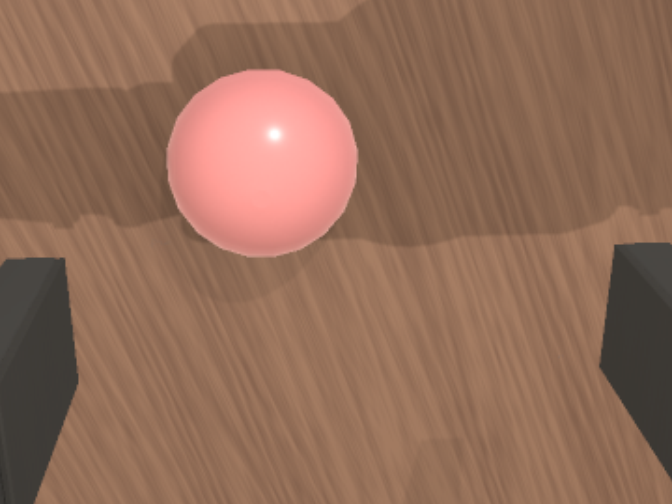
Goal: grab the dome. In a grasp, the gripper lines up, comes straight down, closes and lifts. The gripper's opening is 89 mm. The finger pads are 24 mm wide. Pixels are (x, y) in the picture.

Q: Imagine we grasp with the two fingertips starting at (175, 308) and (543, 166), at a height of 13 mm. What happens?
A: It slips out as the fingers close.
